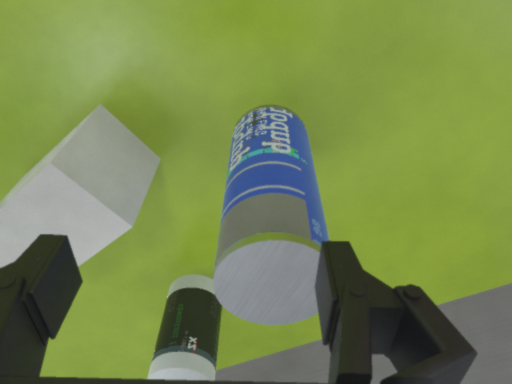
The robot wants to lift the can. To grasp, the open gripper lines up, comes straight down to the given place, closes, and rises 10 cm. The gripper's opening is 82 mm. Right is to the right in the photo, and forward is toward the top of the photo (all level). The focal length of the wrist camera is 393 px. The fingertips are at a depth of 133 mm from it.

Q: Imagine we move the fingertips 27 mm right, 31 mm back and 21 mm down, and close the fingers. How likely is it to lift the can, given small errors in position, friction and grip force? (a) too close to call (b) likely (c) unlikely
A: a
